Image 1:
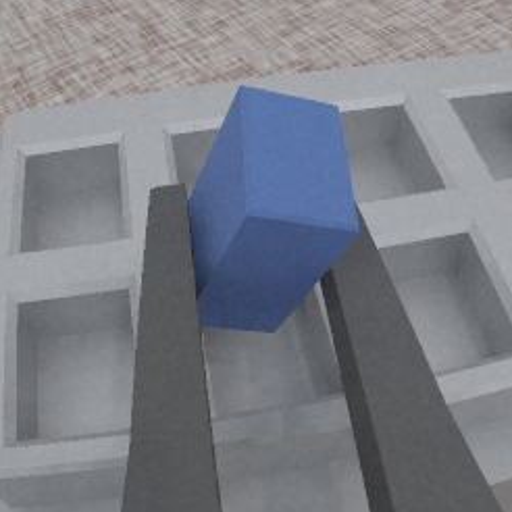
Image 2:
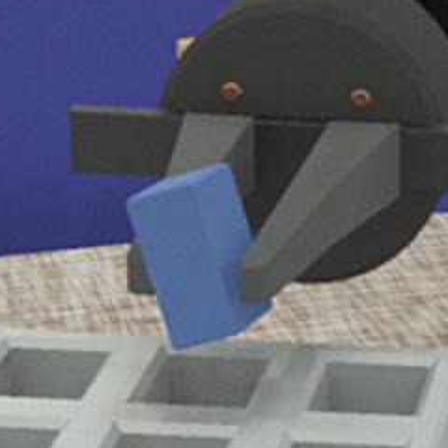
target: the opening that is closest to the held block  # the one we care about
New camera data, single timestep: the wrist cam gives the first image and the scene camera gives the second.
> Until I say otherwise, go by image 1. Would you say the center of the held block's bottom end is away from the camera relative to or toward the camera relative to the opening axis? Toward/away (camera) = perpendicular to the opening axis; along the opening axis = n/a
away
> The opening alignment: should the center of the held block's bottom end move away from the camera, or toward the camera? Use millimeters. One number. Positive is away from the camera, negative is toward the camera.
-4.3
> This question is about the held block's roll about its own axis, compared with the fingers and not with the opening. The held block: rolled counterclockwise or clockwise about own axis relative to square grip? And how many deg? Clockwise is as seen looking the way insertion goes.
clockwise, 5.0°
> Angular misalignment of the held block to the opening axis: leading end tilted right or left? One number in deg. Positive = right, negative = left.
-19.4
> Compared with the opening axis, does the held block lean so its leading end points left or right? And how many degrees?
left, 19.4°
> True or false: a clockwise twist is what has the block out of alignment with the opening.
True
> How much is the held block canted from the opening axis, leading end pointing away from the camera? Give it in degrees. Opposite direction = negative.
+6.2
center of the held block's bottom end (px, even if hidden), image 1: (226,271)
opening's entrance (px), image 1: (265,328)
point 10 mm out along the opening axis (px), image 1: (264,300)
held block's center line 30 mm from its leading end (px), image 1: (285,174)
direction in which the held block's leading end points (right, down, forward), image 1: [-0.33, 0.59, 0.74]
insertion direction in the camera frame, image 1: [0.00, 0.69, 0.72]
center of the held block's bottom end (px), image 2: (224,329)
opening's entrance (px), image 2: (204,374)
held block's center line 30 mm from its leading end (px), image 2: (184,204)
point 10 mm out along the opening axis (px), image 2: (203,334)
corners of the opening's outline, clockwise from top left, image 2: (168,346), (270,351), (243,404), (136,399)
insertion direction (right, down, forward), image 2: [0.00, 0.95, 0.31]
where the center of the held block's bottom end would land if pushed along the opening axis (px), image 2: (226,385)
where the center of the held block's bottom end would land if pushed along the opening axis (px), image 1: (229,310)
